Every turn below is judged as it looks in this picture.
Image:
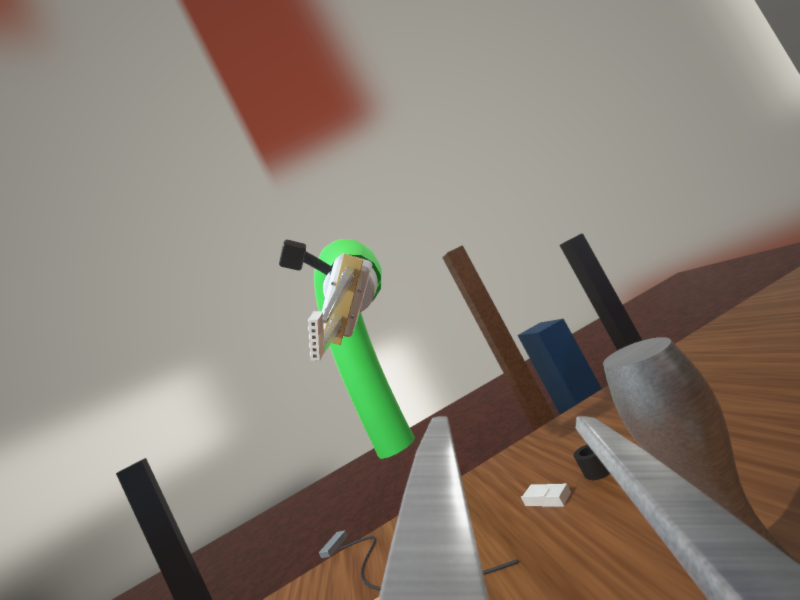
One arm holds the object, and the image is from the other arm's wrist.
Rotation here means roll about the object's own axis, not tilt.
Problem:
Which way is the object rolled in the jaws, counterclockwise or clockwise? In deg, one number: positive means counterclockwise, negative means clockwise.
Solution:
16

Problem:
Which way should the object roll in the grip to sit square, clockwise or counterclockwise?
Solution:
Clockwise

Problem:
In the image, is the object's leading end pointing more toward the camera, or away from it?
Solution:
Toward
